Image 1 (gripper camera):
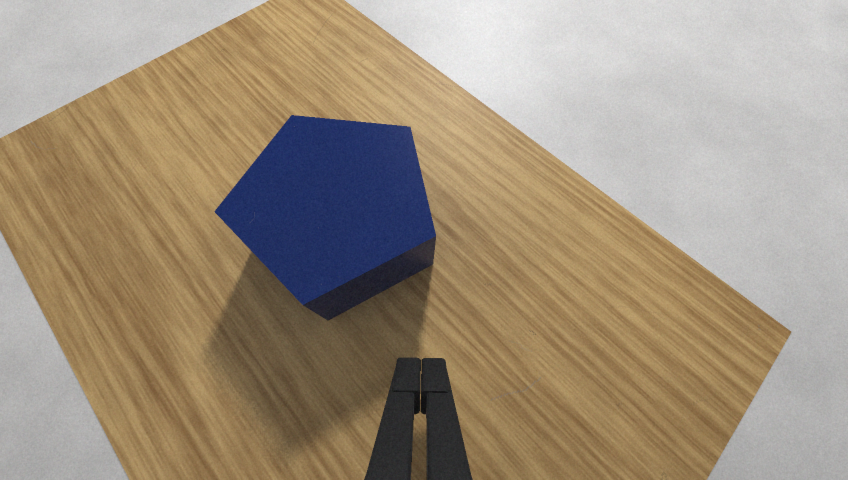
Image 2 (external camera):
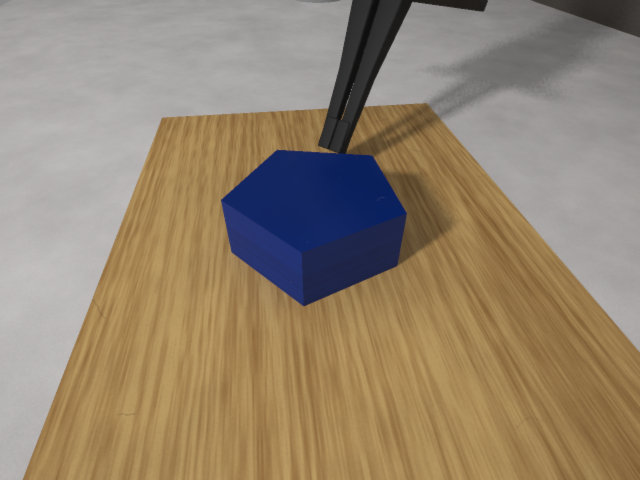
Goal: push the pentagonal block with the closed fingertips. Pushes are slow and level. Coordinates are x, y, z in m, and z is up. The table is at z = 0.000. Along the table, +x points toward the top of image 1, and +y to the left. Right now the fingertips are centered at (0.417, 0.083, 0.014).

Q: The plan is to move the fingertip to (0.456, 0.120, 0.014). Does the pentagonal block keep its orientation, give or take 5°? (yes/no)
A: no

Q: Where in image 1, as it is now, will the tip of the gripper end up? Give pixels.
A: (328, 265)

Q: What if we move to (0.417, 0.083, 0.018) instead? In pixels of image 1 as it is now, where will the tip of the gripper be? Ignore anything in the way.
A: (421, 368)
